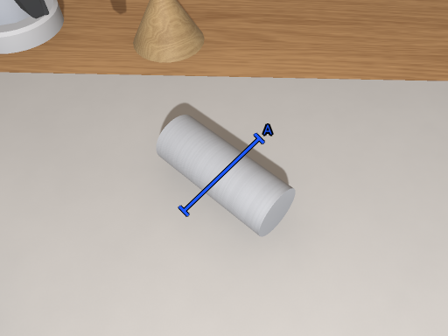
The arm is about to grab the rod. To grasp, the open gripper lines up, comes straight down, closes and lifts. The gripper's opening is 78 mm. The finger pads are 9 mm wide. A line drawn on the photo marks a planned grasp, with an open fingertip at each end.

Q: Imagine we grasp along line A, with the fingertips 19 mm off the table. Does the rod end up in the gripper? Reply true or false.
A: true
